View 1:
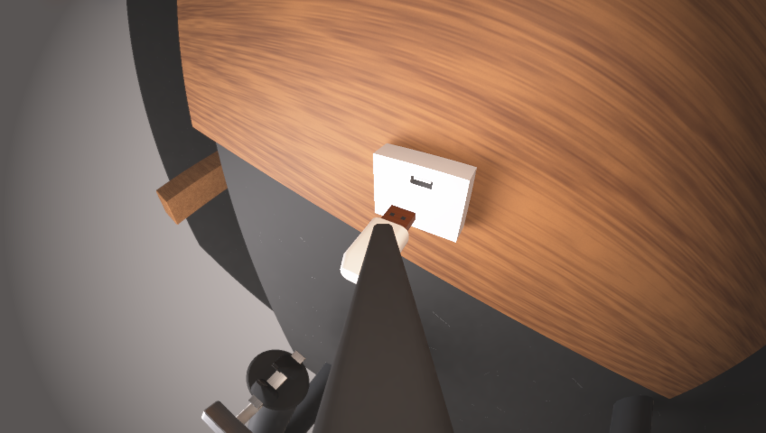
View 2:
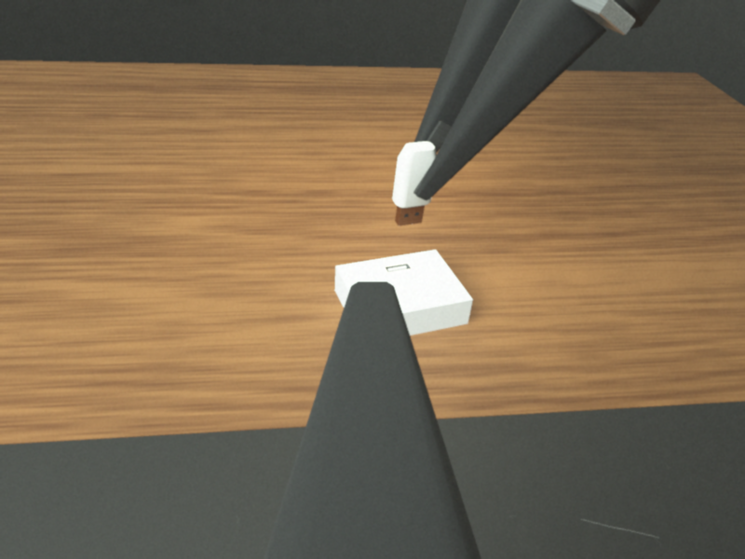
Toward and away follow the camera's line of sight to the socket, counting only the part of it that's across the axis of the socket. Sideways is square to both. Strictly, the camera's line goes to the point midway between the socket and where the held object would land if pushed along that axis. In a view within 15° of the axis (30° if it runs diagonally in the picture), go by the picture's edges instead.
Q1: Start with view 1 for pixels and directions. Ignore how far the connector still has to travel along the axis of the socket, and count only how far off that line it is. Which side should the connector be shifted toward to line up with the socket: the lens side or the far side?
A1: the far side
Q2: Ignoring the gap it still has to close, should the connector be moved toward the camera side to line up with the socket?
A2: No
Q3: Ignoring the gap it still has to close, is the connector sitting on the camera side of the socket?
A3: Yes
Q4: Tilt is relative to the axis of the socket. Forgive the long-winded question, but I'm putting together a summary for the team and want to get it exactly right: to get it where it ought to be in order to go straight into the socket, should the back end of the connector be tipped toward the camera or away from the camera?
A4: Toward
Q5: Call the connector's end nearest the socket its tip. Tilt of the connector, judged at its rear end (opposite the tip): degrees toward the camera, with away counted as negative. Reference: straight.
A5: -4°
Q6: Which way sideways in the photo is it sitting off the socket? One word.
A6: right
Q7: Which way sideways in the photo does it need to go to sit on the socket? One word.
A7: left
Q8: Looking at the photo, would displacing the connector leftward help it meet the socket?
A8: Yes
